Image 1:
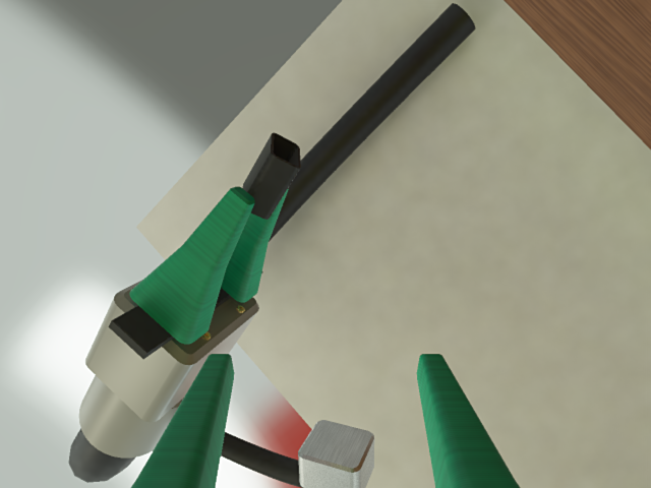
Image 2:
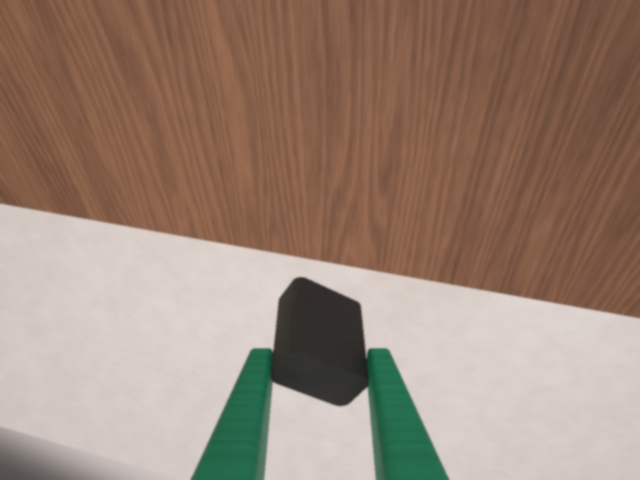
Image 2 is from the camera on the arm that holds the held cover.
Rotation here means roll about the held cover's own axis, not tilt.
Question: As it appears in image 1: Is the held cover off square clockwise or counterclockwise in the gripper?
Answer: counterclockwise
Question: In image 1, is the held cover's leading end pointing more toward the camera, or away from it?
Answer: toward
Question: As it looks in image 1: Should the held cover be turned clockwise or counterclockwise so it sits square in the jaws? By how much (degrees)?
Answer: clockwise, 31°
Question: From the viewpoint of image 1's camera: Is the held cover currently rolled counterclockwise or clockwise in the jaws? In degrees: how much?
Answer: counterclockwise, 31°
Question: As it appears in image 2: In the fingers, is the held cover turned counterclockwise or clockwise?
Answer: clockwise
